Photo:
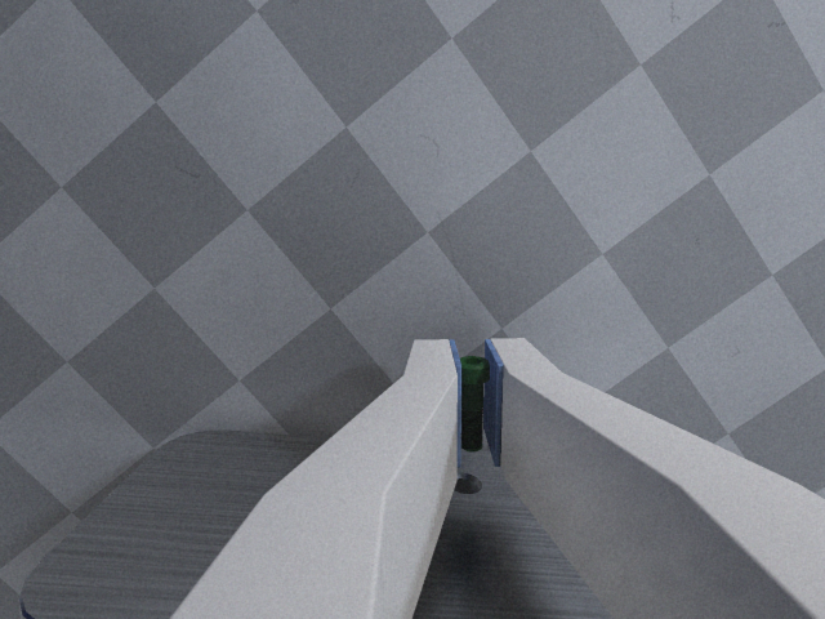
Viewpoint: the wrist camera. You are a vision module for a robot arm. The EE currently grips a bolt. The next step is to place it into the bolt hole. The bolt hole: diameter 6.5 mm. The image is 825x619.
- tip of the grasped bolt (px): (471, 446)
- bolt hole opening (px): (464, 482)
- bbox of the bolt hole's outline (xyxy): [450, 475, 478, 491]
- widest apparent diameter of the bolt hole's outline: 28 px
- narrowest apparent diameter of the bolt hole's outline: 16 px
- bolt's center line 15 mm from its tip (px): (472, 385)
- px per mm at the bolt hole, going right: 4.3
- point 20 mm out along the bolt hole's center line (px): (474, 404)
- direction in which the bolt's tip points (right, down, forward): [0.01, 0.98, 0.21]
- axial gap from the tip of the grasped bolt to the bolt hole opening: 10.3 mm
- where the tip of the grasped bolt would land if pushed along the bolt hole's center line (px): (466, 487)
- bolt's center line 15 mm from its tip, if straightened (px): (479, 385)
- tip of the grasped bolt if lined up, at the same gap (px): (469, 443)
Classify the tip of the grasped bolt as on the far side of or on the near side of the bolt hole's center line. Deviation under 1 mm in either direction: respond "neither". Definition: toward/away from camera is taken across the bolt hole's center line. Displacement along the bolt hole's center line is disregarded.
near side
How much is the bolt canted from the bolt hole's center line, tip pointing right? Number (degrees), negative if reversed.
6.0
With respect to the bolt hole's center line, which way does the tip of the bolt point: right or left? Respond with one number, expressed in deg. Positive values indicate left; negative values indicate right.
-6.0
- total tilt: 6.2°
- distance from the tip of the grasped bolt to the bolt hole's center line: 1.6 mm
